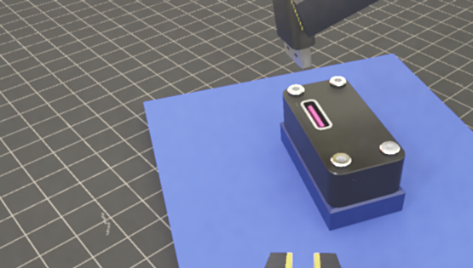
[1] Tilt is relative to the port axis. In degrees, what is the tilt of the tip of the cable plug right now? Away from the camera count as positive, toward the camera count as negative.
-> -3°
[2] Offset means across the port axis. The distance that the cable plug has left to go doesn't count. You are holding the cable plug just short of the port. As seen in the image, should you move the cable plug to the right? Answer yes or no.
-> Yes
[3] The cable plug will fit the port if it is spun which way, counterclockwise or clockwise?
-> clockwise
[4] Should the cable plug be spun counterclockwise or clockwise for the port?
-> Clockwise
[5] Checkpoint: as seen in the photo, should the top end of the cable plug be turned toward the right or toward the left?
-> right
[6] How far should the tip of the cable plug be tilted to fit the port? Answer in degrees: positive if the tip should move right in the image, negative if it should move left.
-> -5°
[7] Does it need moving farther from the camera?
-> No.
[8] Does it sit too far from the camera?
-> Yes.
